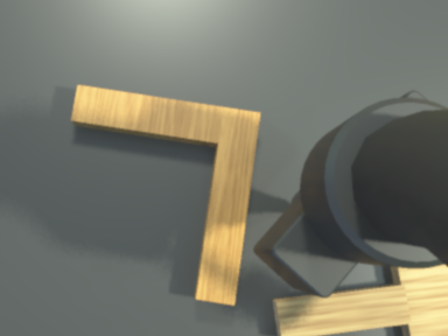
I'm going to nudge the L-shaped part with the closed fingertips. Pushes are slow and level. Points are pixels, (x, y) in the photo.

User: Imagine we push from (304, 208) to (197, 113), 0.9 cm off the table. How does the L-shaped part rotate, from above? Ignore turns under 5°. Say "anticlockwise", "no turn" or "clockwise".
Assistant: anticlockwise
